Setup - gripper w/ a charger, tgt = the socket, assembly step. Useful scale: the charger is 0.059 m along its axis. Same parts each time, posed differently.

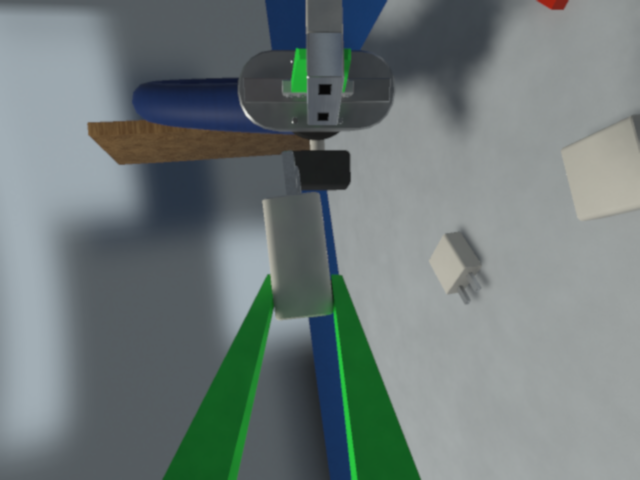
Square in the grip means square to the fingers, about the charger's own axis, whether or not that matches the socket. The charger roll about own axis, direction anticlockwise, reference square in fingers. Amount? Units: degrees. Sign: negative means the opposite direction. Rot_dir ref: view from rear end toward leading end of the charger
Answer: 3
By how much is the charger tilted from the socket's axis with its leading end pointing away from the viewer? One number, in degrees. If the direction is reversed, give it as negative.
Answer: -6
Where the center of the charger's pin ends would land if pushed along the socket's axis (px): (290, 95)
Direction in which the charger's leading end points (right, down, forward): [-0.12, -0.99, 0.06]

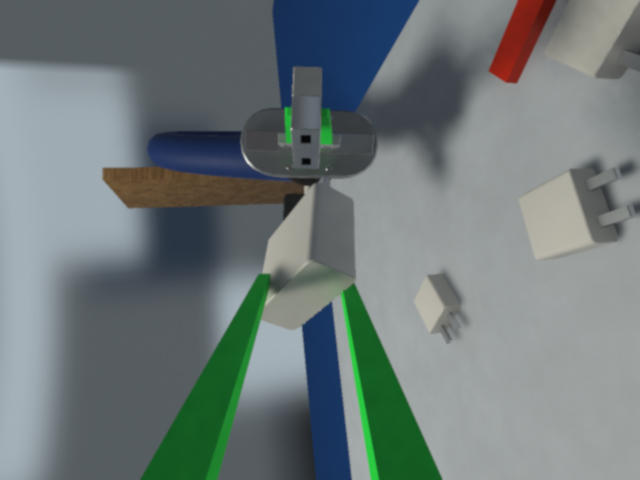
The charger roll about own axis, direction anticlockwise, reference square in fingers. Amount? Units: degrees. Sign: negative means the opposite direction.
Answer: -31
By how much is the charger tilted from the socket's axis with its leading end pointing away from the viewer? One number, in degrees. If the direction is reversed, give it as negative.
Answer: 25
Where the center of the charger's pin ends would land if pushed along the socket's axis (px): (312, 144)
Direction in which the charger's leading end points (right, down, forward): [0.04, -0.74, 0.68]

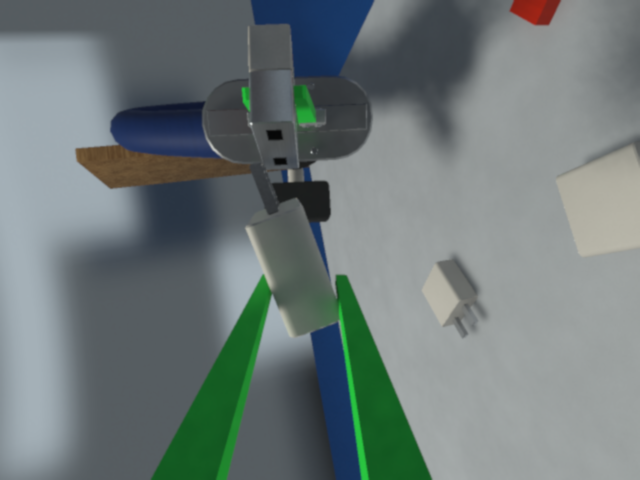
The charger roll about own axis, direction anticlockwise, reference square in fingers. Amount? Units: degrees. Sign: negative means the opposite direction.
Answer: -5
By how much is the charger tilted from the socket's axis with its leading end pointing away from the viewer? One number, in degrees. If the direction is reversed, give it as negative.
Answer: -21
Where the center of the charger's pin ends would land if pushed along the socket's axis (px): (256, 150)
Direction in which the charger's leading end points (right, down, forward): [-0.34, -0.92, -0.20]

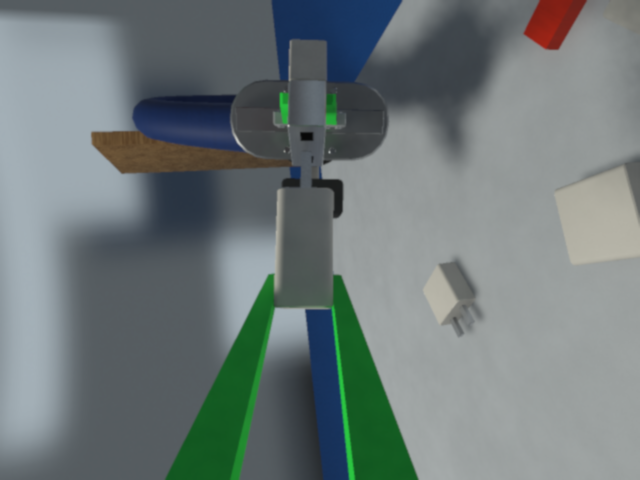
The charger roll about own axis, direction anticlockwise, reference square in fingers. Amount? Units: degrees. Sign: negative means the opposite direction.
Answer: 0
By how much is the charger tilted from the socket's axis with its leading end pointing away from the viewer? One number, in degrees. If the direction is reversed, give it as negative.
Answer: 0
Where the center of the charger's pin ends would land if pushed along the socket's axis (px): (307, 148)
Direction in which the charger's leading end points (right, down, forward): [0.01, -0.98, 0.19]

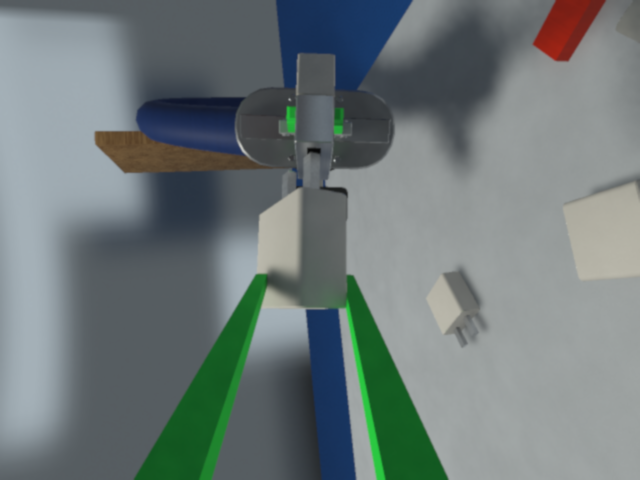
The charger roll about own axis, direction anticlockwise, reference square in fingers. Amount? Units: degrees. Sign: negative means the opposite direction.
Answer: -27
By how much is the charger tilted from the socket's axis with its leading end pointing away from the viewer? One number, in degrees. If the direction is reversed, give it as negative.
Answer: 0
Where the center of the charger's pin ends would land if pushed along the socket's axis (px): (299, 164)
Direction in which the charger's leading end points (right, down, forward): [0.01, -0.98, 0.19]

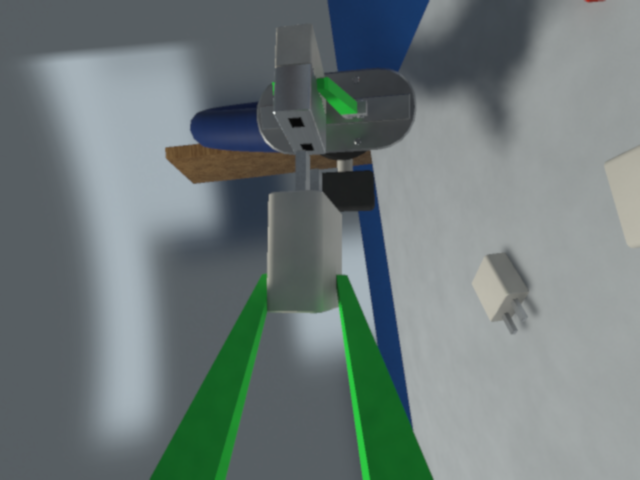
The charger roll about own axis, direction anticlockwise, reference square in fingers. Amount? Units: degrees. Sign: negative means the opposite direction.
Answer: 14
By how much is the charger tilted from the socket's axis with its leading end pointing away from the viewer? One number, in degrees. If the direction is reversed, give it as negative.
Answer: -4
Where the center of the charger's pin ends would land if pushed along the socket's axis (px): (310, 135)
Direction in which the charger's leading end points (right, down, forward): [0.00, -0.99, 0.13]

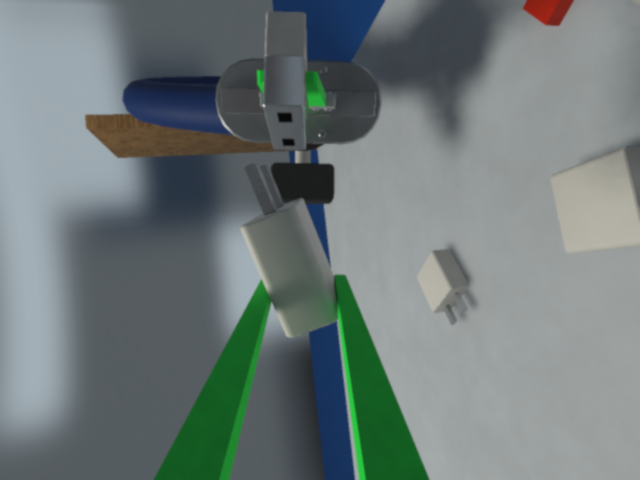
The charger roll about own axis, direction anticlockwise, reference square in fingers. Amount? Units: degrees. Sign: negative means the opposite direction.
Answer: 2
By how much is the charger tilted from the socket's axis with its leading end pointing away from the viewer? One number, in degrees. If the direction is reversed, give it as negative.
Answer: -16
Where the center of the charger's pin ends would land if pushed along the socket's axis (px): (258, 122)
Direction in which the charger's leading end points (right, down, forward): [-0.36, -0.92, -0.16]
